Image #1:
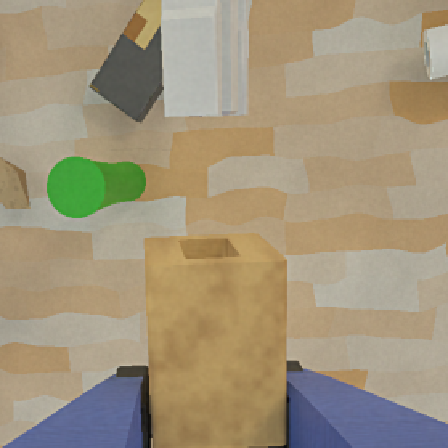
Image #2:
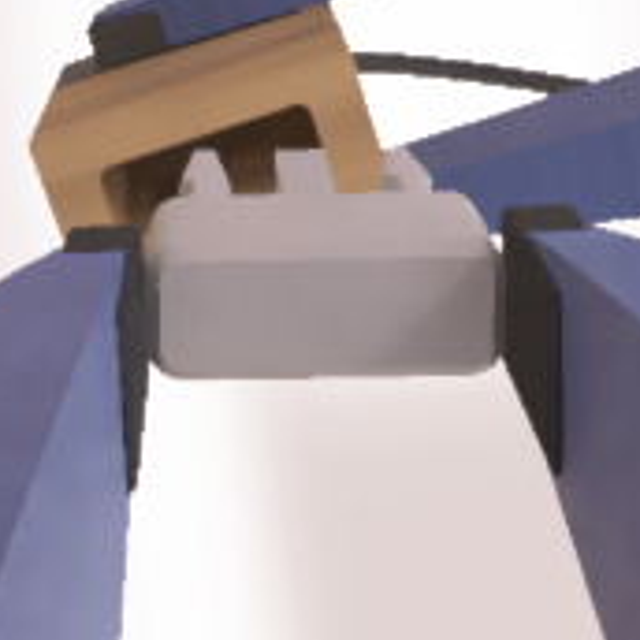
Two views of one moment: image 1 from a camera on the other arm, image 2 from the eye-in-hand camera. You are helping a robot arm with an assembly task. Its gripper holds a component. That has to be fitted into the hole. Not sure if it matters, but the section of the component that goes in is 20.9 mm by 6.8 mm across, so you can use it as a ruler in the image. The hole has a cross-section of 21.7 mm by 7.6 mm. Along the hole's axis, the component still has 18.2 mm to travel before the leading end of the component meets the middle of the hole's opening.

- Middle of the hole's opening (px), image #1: [207, 247]
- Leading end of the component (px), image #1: [209, 115]
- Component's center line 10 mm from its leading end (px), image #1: [207, 34]
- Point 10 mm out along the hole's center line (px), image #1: [206, 177]
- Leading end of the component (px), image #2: [299, 186]
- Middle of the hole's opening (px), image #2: [213, 172]
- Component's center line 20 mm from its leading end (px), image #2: [311, 240]
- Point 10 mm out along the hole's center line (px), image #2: [213, 194]
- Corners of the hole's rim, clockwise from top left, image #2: [95, 171], [307, 100], [331, 173], [121, 242]
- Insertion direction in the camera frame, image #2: [0.01, -0.25, 0.97]
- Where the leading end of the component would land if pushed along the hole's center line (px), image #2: [292, 145]
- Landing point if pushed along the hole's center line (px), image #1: [211, 255]
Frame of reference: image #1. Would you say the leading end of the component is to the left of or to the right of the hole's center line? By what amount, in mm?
1 mm right
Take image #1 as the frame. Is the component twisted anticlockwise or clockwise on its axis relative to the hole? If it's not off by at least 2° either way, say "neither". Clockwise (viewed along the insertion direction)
Clockwise
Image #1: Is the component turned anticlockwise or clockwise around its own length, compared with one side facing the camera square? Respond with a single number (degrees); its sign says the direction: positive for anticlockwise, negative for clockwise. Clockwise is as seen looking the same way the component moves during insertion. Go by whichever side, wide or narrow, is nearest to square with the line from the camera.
-13
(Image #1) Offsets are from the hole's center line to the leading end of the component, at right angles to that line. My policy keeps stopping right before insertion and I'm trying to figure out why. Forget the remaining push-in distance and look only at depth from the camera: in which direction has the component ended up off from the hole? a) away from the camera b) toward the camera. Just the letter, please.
b
